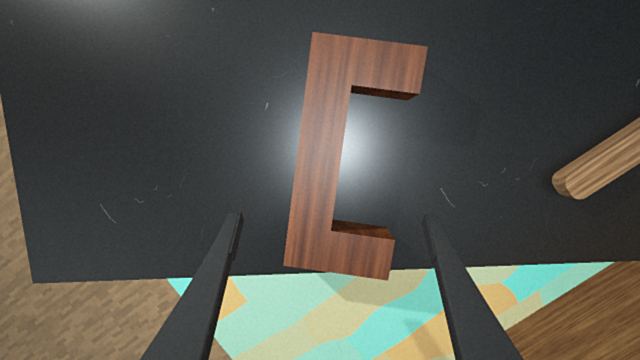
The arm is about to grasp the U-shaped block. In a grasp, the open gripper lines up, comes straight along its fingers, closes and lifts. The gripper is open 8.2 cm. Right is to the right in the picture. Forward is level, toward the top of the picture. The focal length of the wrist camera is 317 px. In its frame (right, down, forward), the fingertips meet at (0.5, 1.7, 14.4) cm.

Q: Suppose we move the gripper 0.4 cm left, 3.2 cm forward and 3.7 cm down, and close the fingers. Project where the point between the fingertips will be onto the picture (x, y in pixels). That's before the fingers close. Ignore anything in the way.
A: (324, 144)

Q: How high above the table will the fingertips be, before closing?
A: 3.1 cm

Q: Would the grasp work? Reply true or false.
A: false

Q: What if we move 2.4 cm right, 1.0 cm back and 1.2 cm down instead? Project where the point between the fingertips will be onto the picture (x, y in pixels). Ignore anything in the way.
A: (379, 231)

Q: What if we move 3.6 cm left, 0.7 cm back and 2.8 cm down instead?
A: (266, 216)
